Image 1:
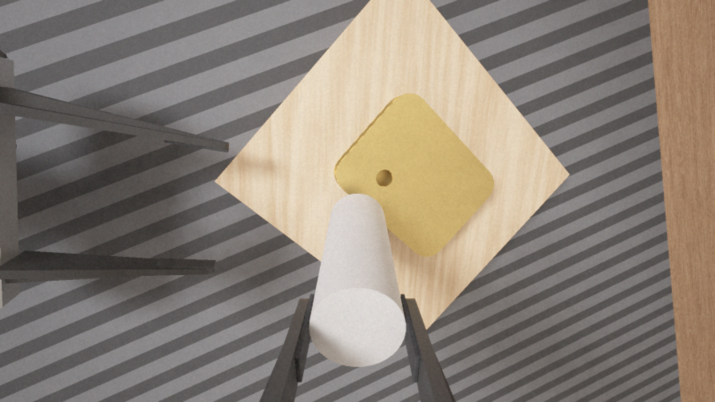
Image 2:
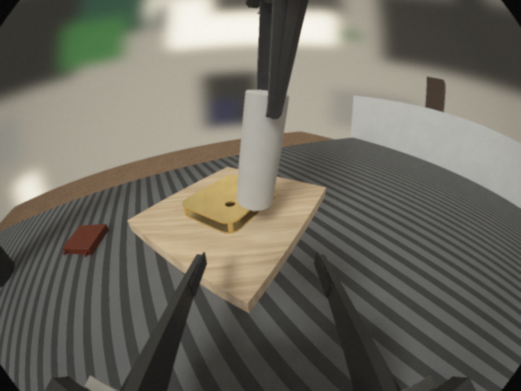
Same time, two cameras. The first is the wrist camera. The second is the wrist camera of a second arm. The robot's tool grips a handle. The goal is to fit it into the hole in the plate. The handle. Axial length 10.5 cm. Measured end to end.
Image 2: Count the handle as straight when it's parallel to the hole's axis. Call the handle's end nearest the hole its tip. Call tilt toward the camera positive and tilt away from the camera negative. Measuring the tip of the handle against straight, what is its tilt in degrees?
-10°
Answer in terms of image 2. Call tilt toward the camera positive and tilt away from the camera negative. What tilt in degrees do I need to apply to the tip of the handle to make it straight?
+10°
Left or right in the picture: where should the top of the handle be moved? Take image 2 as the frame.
Left
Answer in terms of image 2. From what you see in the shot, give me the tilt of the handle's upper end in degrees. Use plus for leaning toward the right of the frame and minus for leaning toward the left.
6°
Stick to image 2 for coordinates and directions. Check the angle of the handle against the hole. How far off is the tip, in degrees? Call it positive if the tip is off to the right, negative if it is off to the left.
-6°
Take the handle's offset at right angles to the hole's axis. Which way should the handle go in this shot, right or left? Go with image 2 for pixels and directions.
It should go left.
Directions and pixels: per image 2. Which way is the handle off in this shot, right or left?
It's off to the right.
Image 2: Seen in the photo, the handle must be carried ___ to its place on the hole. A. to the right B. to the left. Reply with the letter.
B
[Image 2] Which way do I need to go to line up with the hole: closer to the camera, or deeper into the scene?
Deeper into the scene.
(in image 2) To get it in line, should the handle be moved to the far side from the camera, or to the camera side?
To the far side from the camera, 16.8 mm.
